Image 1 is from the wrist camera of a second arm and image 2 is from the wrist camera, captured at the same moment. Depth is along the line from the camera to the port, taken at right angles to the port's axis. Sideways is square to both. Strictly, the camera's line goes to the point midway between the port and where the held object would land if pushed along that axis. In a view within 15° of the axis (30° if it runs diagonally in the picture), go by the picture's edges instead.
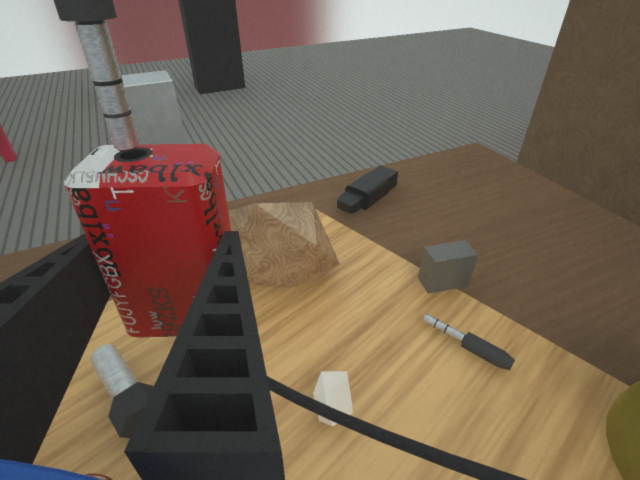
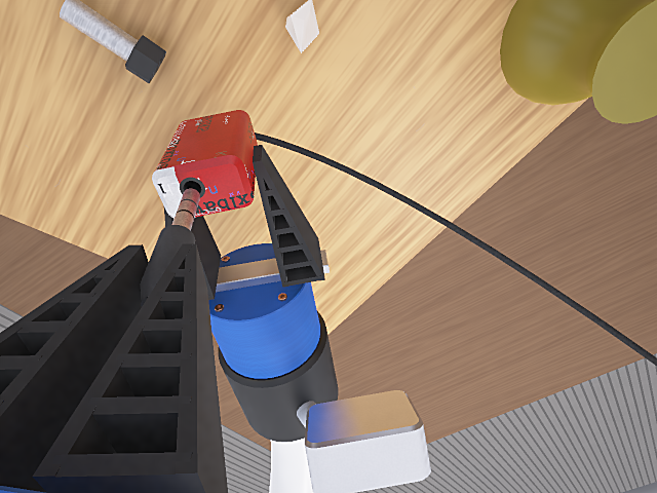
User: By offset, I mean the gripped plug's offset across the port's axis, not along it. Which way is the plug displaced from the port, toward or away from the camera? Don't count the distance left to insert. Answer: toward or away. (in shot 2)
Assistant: away

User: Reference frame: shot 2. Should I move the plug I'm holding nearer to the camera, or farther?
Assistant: I should move it nearer.

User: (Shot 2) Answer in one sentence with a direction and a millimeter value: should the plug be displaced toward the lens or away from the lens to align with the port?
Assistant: It should be displaced 1.3 mm toward the lens.
